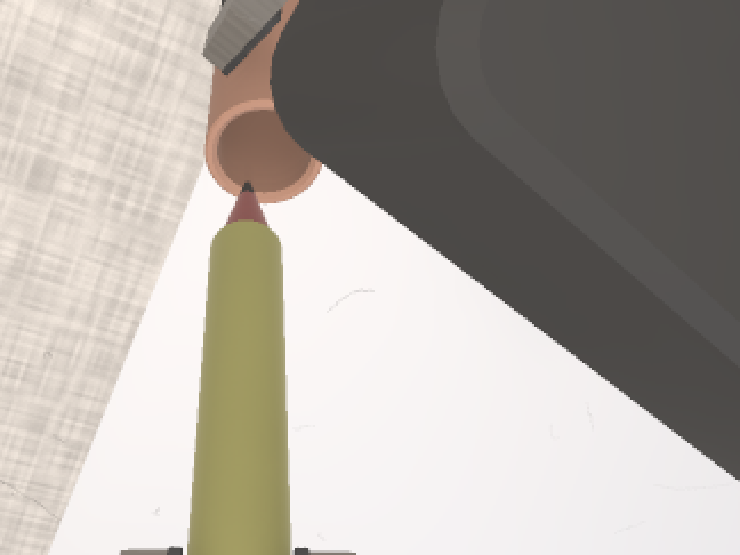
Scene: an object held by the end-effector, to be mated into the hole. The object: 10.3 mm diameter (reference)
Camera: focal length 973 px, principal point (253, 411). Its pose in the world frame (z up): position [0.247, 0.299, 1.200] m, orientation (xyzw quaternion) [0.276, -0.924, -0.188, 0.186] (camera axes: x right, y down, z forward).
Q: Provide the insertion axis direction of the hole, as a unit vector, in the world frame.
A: [0.00, -0.43, -0.90]
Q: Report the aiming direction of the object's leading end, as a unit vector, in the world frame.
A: [-0.06, -0.32, -0.94]
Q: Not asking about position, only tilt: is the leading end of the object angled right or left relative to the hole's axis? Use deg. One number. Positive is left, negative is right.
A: 1
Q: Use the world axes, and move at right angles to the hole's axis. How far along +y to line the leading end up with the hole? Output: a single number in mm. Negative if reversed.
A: -1.2
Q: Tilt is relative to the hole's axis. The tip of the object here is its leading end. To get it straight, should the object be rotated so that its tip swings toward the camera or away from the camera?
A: Toward the camera
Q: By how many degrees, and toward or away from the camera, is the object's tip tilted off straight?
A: 7 degrees, away from the camera.
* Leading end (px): (247, 184)
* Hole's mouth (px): (264, 155)
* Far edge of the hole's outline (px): (262, 195)
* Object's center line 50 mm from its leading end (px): (243, 384)
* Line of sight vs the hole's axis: 33°
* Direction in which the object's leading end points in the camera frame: [0.01, -0.65, 0.76]
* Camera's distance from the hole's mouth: 16.5 cm
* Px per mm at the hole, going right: 6.1
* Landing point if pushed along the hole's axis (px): (249, 153)
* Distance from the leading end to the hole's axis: 2.4 mm
